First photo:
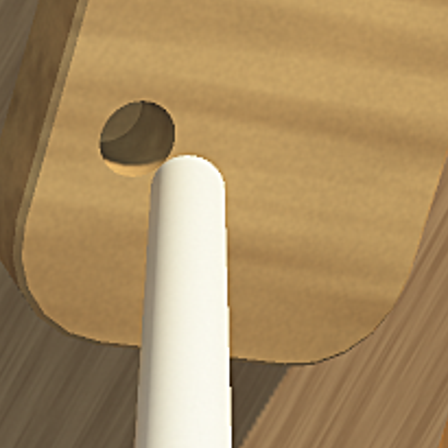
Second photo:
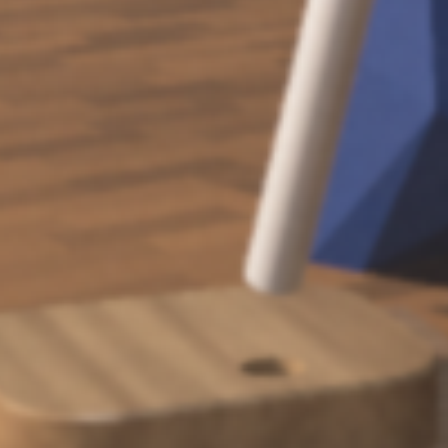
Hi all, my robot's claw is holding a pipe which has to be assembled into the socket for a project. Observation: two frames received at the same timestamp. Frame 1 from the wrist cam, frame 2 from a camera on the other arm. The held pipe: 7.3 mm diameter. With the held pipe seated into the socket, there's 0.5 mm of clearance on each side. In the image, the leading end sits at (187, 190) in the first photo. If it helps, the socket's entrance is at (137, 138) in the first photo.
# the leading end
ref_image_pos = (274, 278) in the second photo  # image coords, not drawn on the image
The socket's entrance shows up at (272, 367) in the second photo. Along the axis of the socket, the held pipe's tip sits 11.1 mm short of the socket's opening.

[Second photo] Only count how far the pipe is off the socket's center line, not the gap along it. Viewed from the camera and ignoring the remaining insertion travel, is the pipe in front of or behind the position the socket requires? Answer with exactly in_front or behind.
behind

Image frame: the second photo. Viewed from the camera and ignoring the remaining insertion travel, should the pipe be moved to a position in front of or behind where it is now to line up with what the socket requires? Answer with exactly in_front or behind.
in_front

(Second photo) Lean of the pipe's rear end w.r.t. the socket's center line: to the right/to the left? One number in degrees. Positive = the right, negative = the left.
12.0

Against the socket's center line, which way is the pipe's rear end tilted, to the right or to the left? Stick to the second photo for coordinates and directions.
right

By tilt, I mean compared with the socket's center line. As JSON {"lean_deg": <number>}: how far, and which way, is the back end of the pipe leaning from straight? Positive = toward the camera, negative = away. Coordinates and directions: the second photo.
{"lean_deg": 17.3}

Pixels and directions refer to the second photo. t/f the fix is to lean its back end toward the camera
false
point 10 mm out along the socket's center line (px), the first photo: (171, 174)
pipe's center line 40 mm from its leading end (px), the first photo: (184, 384)
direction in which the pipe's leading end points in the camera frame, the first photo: [0.01, -0.24, 0.97]
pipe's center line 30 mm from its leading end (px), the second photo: (324, 71)
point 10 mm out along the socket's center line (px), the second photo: (271, 291)
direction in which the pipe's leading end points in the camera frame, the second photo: [-0.22, 0.78, 0.58]
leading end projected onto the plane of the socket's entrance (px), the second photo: (275, 362)
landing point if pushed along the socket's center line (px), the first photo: (149, 150)

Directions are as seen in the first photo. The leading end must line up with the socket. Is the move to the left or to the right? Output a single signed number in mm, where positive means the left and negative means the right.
1.3

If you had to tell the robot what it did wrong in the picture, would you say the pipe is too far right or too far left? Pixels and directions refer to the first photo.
I'd say it's too far right.
